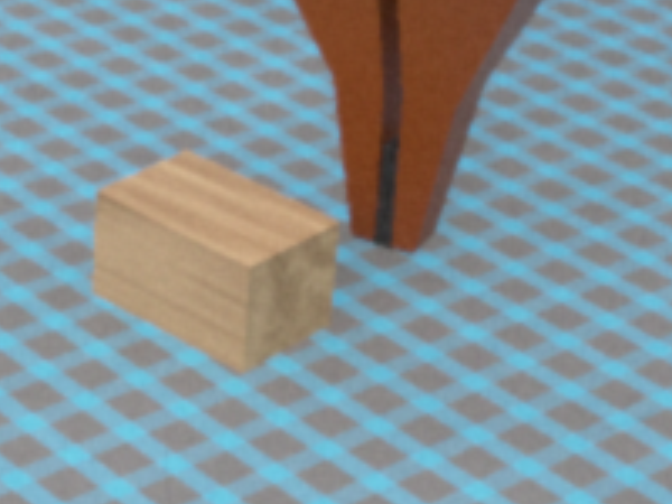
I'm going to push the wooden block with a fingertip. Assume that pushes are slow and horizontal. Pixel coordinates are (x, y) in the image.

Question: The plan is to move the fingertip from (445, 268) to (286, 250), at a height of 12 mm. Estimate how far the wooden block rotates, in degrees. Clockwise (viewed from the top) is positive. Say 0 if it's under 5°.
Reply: 0
